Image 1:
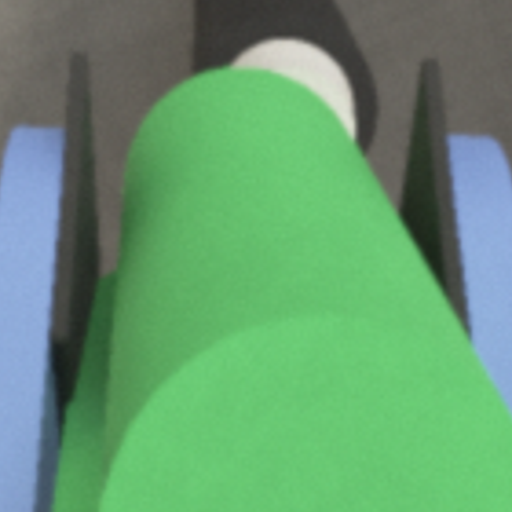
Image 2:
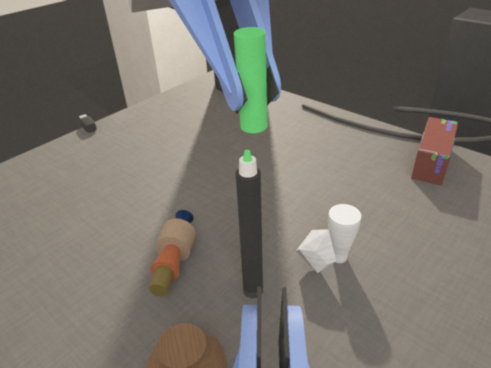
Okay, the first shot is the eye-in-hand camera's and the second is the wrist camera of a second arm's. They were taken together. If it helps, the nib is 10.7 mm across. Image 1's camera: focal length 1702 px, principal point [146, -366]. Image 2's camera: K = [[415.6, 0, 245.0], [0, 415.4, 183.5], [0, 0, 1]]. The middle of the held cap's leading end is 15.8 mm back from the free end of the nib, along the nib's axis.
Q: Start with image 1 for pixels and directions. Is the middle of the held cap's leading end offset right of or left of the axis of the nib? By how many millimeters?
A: left, 4.0 mm
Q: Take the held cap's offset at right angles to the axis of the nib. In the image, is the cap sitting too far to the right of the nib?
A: No
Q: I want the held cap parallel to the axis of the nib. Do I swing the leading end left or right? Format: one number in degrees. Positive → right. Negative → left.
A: 2
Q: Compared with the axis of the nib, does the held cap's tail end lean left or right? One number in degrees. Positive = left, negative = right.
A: -2
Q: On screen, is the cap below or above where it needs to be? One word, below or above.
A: above
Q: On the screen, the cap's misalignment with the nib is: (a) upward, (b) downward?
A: (a) upward
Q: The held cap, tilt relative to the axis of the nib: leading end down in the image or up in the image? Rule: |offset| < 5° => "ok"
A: ok
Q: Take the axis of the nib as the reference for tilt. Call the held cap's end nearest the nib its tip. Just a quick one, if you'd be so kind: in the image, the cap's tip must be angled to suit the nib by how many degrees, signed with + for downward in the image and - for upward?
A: -2°
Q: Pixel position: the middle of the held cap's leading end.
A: [242, 187]
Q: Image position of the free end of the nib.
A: [294, 151]
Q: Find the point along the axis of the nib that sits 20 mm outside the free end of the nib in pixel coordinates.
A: [312, 232]
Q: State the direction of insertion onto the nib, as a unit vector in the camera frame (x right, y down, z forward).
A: [0.03, 0.06, 1.00]
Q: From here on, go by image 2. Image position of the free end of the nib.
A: [247, 151]
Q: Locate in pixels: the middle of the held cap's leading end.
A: [254, 126]
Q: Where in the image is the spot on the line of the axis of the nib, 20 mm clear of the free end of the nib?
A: [245, 119]
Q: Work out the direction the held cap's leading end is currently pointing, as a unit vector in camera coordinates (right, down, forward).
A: [0.05, 0.77, 0.63]
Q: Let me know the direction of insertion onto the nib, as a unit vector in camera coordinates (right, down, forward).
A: [0.04, 0.80, 0.60]
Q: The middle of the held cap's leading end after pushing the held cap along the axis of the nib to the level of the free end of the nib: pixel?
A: [254, 150]
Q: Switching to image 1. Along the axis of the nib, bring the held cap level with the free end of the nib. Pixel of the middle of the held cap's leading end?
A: [237, 129]
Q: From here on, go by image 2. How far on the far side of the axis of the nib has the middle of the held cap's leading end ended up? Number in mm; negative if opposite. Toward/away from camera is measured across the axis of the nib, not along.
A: 0.2
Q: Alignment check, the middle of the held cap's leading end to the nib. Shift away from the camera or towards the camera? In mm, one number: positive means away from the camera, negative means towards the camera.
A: -0.2
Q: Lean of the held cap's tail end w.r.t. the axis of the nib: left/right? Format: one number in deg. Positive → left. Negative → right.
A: 1
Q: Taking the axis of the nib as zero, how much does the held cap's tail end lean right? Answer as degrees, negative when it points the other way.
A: -1
